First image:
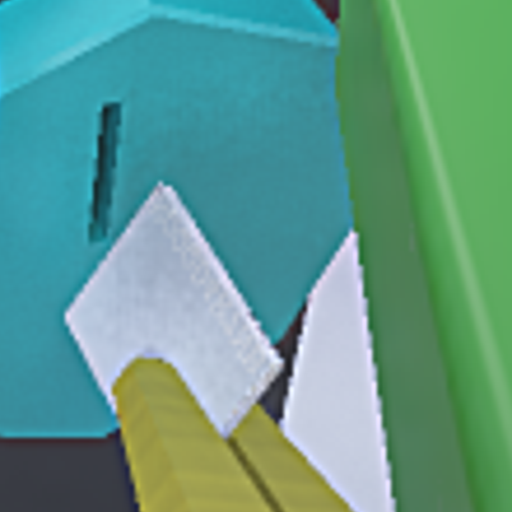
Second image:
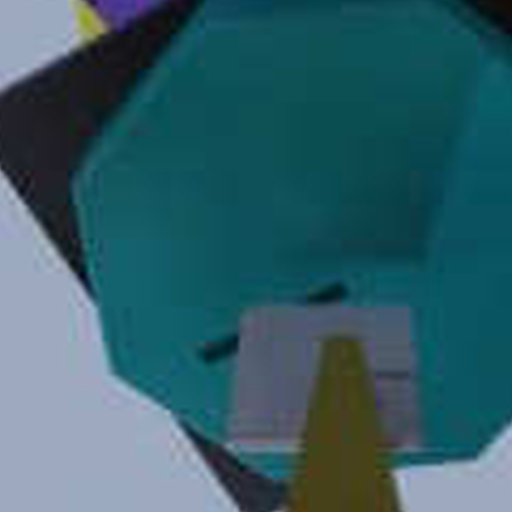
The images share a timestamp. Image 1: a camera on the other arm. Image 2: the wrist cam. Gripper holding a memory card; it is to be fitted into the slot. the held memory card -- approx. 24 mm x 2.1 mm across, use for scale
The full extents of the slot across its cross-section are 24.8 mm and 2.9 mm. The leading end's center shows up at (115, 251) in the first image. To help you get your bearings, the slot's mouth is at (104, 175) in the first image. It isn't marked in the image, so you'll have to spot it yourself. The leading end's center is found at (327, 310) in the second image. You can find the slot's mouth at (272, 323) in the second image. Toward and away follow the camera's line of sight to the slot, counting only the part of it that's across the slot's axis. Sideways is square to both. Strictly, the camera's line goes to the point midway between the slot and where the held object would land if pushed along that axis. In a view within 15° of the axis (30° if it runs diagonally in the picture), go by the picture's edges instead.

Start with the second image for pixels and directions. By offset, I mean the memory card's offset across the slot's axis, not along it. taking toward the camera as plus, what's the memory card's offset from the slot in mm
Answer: +5.6 mm
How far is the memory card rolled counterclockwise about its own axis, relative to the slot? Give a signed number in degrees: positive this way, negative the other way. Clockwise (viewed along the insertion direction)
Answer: -29
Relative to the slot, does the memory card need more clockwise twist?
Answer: No.
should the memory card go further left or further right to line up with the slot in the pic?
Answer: further left
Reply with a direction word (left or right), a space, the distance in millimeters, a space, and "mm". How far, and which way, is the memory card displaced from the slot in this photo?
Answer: right 7.8 mm
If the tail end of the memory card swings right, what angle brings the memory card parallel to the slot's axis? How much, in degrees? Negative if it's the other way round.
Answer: 0
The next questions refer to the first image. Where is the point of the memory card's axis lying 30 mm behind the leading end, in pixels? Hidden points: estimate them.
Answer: (214, 423)
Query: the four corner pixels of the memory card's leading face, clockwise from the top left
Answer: (158, 182), (170, 185), (75, 317), (63, 315)
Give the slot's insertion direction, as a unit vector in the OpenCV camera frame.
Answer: [-0.36, -0.59, 0.72]
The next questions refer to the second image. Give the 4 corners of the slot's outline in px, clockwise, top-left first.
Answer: (197, 352), (340, 280), (350, 295), (206, 366)
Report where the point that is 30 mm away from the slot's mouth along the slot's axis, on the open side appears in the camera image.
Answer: (261, 447)
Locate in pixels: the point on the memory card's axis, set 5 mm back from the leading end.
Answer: (326, 328)
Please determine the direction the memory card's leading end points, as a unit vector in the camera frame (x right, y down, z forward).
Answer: [0.00, -0.31, 0.95]
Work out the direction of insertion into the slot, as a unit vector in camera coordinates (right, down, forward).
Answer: [0.00, -0.32, 0.95]
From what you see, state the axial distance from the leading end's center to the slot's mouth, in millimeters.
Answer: 4.8 mm
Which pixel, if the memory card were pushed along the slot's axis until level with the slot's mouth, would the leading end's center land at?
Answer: (327, 293)
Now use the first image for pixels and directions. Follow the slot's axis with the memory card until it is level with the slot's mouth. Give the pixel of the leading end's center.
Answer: (101, 227)
